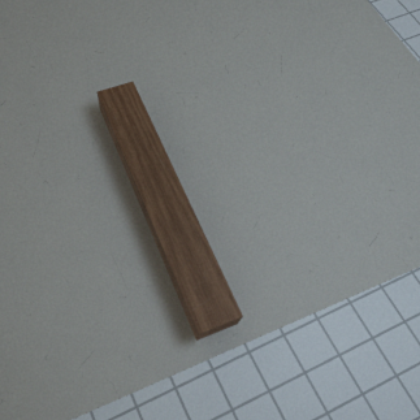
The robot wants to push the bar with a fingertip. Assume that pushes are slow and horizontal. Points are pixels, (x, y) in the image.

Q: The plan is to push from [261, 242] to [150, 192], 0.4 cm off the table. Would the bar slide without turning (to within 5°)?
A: Yes.
